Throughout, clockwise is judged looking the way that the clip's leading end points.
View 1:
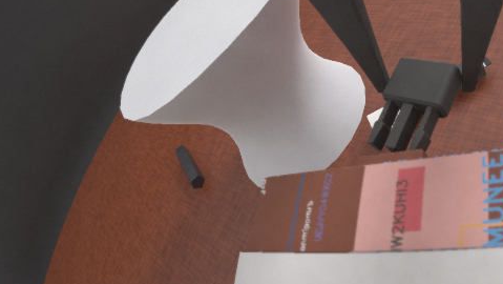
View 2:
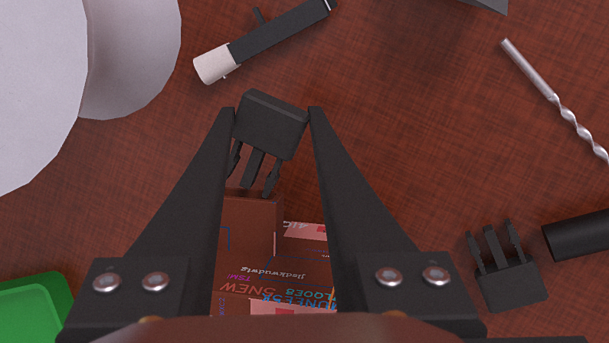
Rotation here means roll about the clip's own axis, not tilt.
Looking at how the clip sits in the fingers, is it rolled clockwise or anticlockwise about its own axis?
Clockwise
